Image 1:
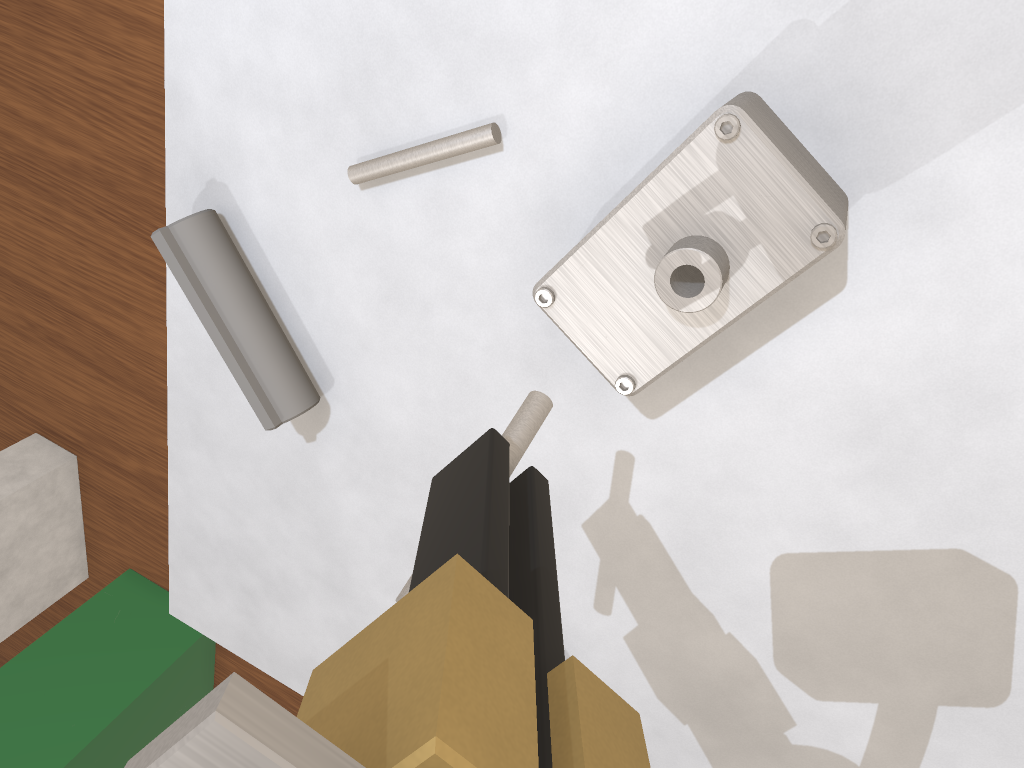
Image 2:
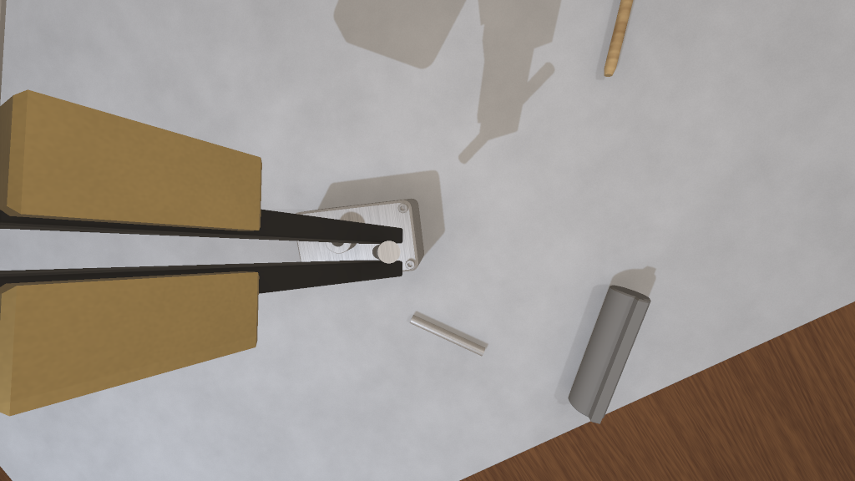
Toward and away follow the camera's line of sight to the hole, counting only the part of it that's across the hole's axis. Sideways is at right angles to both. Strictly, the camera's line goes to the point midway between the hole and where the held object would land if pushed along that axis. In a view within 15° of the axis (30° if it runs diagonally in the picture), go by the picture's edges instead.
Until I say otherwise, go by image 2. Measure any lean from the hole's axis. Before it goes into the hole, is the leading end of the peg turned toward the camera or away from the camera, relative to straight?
away
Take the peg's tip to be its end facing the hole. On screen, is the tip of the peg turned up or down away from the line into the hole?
down
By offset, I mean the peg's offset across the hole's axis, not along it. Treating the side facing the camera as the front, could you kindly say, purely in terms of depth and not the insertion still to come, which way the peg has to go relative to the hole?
Toward the back
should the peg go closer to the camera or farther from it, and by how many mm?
farther from the camera, 35 mm
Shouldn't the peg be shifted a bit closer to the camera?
No
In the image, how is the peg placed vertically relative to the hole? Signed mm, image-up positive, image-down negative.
-18 mm
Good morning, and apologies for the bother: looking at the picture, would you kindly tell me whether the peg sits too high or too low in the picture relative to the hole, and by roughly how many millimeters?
Too low, by 18 mm
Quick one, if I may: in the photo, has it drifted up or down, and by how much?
Down, 18 mm
